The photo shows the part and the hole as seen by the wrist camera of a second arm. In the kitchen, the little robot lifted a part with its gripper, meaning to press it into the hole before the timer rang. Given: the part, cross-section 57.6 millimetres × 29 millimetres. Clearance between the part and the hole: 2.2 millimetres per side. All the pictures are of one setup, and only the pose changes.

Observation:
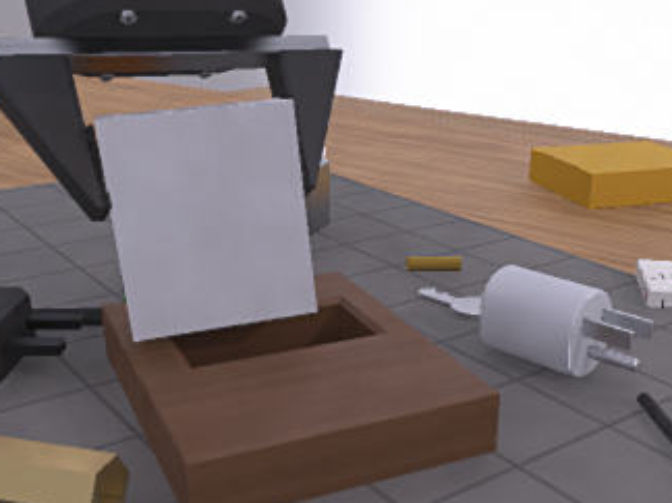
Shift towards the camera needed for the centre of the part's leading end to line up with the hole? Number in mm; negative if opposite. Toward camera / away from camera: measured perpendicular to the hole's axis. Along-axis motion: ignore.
4

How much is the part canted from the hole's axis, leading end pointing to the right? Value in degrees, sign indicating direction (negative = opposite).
5

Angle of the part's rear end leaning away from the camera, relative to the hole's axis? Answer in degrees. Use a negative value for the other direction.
7

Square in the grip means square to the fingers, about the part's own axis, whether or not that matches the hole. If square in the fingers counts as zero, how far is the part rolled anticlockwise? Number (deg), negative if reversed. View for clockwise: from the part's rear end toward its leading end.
-14

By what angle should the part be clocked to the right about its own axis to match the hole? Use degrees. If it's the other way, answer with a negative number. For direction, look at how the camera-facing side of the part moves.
9

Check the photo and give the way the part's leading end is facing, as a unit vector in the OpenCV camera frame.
[0.09, 0.96, 0.28]

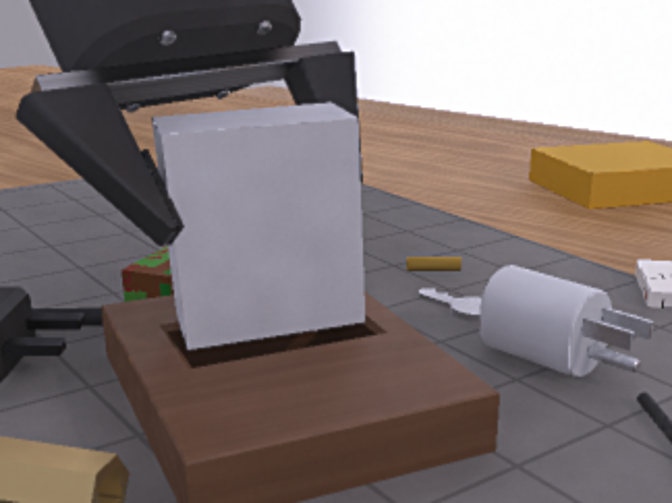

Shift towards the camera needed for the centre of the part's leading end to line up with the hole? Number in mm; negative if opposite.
4

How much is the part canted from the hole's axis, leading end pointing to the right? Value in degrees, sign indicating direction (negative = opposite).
2

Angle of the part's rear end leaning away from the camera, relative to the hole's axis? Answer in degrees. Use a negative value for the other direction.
-1

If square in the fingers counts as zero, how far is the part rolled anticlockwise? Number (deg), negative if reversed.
-23

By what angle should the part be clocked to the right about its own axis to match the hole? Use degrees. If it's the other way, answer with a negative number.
7

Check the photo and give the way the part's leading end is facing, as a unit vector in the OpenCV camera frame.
[0.02, 0.91, 0.40]

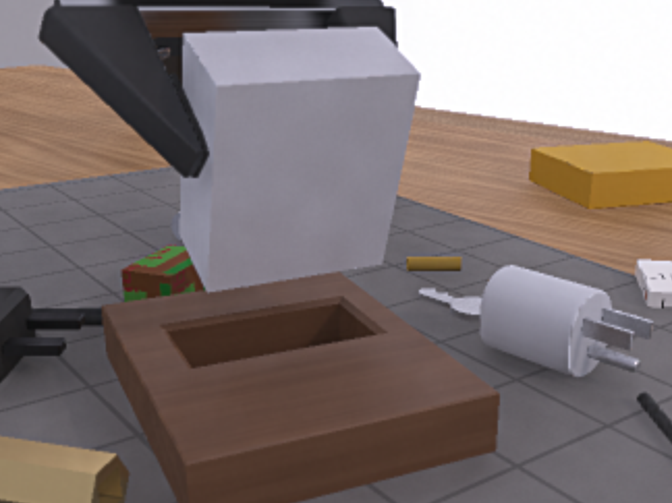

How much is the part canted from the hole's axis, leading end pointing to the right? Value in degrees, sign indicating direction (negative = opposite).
-6

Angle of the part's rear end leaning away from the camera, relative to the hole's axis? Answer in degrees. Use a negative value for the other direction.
-20

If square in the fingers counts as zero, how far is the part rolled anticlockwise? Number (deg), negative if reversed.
-10

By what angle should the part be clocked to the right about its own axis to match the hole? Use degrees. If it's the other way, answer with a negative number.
-1

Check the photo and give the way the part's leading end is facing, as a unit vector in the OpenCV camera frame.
[-0.17, 0.74, 0.65]

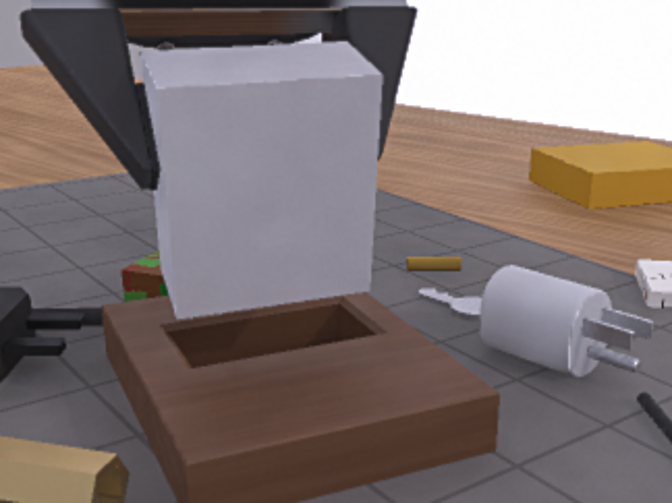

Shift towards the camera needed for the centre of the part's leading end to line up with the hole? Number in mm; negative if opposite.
-15

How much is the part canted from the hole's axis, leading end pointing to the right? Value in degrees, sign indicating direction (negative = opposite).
-1

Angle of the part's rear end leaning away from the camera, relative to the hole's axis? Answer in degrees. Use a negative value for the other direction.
-11

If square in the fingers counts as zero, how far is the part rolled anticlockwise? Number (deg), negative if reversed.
-1

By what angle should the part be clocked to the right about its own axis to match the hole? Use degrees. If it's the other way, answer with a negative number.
5

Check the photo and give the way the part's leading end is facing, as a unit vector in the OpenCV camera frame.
[-0.06, 0.83, 0.56]

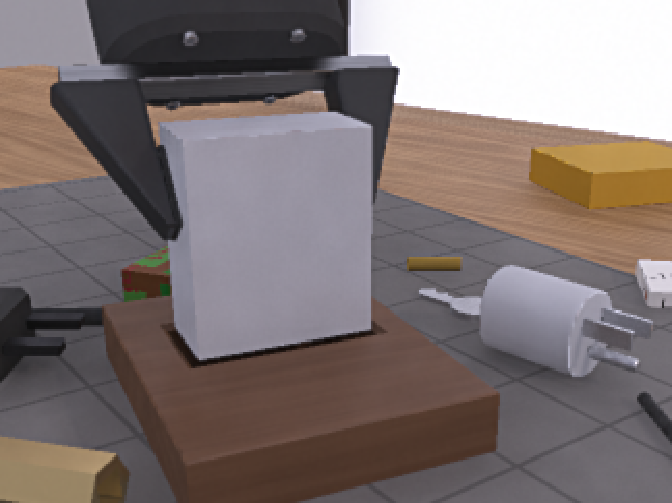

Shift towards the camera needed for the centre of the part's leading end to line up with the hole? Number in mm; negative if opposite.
0

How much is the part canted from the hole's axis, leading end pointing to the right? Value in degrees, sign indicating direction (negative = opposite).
0

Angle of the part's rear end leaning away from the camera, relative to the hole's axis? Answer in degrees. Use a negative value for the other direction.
0

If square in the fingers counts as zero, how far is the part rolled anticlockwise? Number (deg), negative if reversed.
0

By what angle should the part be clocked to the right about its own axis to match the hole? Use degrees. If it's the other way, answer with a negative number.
0

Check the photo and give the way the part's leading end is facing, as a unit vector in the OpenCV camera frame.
[-0.02, 0.92, 0.39]

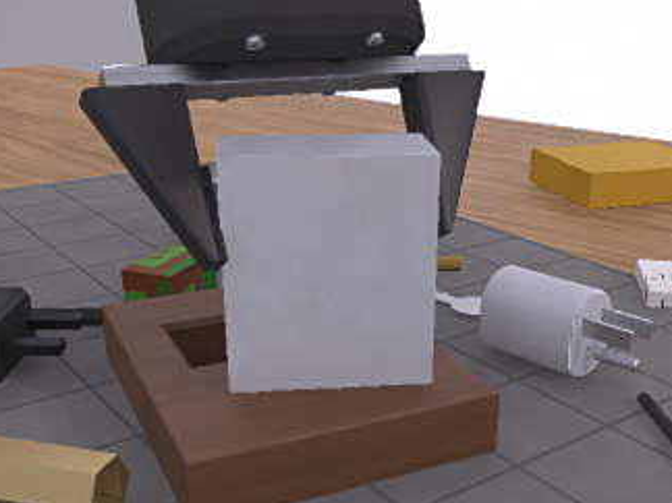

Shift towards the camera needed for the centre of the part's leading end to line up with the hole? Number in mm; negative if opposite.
-31

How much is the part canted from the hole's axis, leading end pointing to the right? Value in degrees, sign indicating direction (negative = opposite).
0

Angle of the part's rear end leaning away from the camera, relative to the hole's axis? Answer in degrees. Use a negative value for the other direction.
0

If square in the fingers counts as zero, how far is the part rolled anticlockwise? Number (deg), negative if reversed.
-19

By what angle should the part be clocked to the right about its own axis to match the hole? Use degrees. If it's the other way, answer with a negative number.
19

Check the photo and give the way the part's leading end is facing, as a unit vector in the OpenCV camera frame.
[-0.02, 0.92, 0.39]

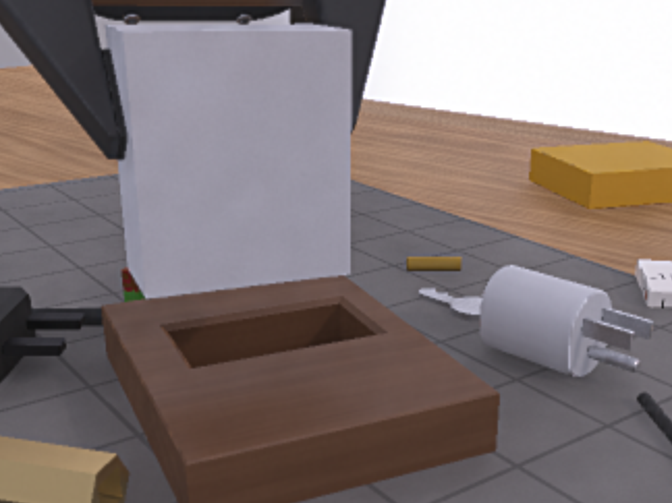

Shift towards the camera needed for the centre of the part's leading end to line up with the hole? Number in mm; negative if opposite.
-27

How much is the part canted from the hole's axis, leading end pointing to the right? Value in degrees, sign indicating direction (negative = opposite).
0

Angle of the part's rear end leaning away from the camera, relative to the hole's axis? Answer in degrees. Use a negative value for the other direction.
1

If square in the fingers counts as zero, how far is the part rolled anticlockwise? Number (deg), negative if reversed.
0

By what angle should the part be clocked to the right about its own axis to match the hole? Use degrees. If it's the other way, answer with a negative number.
2

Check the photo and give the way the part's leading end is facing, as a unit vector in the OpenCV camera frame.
[-0.02, 0.93, 0.36]

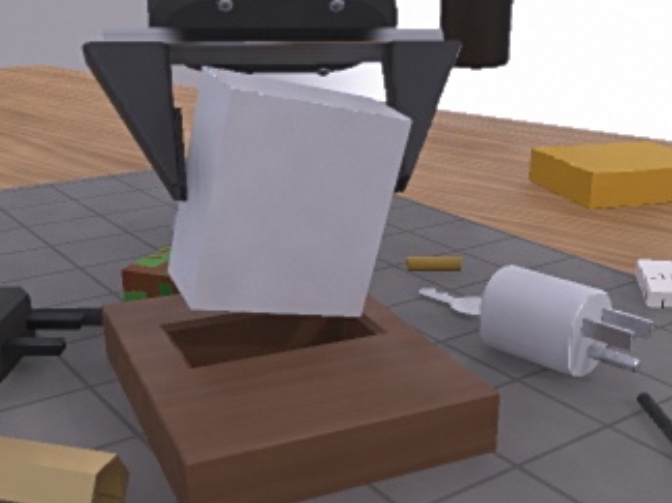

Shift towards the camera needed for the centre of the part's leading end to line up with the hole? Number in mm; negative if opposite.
3

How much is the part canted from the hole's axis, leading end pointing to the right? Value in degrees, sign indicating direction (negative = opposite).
-13

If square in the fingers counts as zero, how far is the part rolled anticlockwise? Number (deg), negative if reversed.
14

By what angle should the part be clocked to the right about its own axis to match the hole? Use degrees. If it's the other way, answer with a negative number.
0

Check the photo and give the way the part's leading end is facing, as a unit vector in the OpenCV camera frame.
[-0.25, 0.90, 0.37]
